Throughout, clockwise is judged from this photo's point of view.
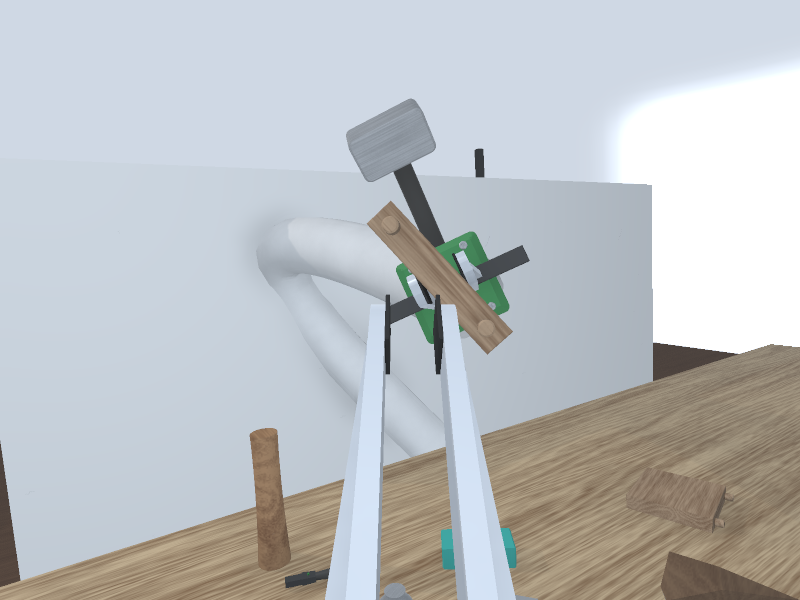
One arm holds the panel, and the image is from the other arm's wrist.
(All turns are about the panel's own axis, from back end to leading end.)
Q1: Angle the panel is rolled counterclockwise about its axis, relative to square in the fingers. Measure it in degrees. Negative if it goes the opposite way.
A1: +18
